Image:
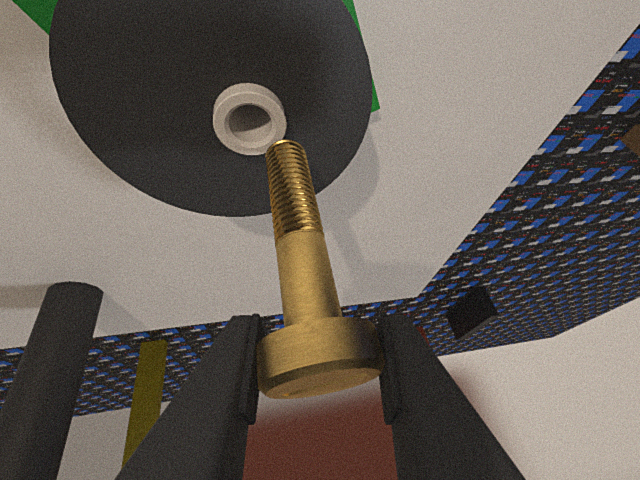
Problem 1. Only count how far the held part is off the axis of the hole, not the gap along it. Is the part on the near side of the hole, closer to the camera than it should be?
No

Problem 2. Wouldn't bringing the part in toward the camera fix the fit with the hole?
Yes

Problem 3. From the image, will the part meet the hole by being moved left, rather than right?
Yes
